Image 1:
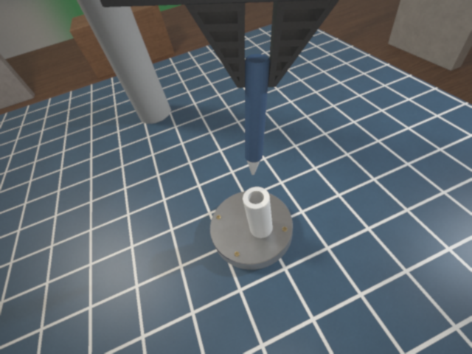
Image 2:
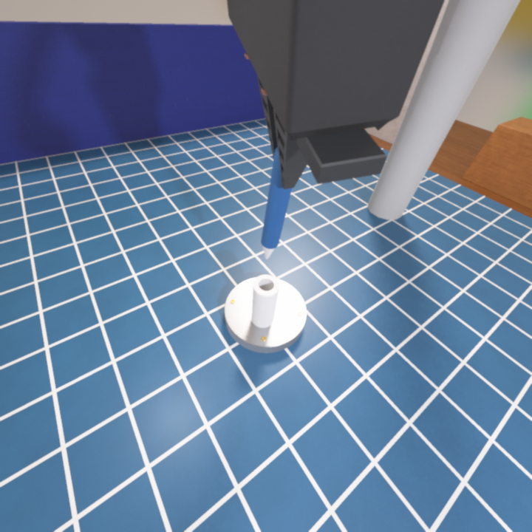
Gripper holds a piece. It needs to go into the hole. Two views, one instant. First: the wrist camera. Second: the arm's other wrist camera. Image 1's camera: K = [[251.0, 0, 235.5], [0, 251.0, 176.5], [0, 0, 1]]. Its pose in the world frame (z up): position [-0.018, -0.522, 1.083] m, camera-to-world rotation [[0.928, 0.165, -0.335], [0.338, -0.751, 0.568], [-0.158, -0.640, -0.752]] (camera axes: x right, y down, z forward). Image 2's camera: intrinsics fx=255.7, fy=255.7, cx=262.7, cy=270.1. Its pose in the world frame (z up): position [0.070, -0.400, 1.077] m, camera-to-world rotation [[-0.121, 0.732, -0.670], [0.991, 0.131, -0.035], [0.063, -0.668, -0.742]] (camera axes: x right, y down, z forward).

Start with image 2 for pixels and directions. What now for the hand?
Tilt the piece's rear end 3° left and 7° to the far side, pivoting on its tip. Move the piece 2 mm right and 2 mm to the far side. Then slide it straight in.
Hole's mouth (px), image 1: [255, 197]
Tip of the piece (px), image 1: [252, 173]
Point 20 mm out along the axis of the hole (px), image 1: [253, 183]
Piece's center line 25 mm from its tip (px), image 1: [253, 150]
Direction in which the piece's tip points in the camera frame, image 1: [0.03, 0.66, 0.75]
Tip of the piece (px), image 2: [266, 258]
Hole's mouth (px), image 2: [266, 284]
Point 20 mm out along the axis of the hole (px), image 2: [268, 269]
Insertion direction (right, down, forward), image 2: [-0.06, 0.67, 0.74]
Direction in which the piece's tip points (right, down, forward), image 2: [-0.11, 0.57, 0.82]
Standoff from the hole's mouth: 35 mm
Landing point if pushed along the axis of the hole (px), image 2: [263, 285]
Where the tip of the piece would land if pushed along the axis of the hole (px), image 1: [257, 199]
